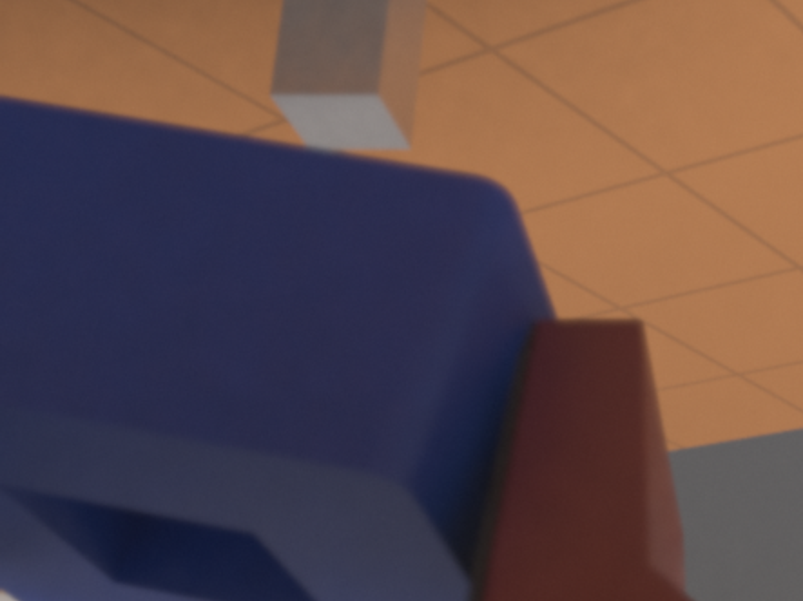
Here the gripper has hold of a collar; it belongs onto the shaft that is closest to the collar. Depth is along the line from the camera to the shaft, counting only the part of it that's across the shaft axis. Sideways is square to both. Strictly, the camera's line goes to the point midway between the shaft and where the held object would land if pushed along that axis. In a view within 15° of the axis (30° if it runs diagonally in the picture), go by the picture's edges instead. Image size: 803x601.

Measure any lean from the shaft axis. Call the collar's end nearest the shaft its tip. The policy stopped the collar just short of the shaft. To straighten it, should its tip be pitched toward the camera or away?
Its tip should be pitched toward the camera.
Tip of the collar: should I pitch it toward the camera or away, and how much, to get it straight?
Toward, 3.6°
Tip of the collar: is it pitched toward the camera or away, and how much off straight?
Away, 3.6°
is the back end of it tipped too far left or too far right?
left
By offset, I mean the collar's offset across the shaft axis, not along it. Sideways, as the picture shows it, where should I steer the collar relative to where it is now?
Further right
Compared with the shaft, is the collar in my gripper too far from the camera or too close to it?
It's too close to the camera.
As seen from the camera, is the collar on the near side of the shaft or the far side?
near
